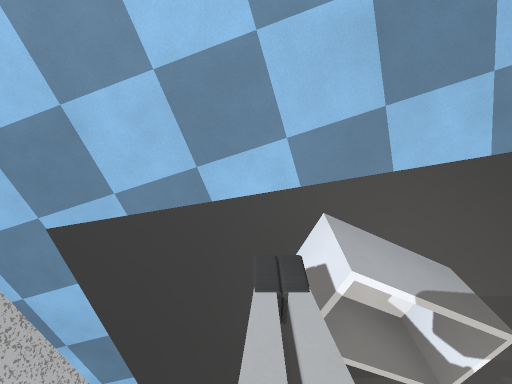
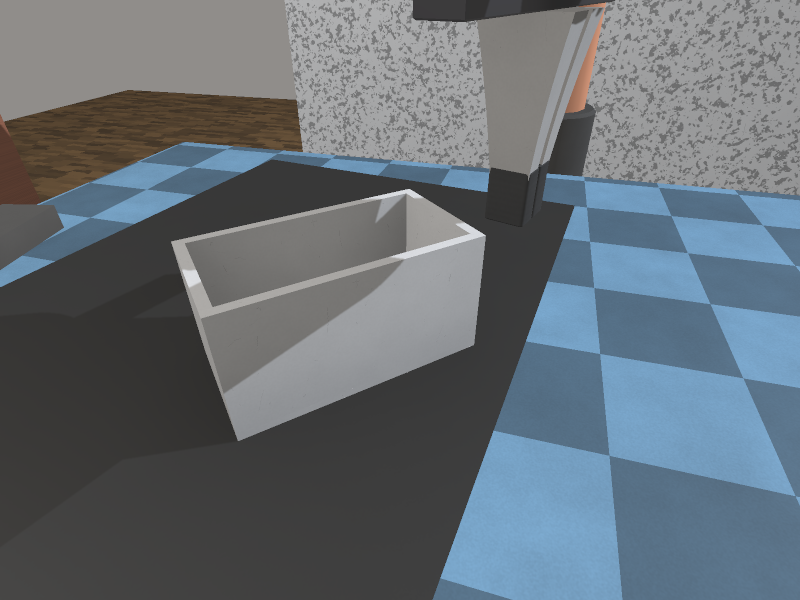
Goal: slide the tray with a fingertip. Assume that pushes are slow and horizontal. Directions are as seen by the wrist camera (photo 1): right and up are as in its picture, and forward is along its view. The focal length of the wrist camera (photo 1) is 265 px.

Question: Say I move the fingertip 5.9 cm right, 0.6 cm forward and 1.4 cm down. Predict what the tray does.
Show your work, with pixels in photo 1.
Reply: The push goes from [277, 269] to [399, 294].
In photo 1, it goes mostly right.
The center of mass is at [379, 296]. Projected to the push's height, it's at [400, 335].
The push's line passes above the center of mass.
Pushing right, above the center of mass, turns it clockwise.
Answer: It slides, and turns clockwise by about 20° (seen from above).
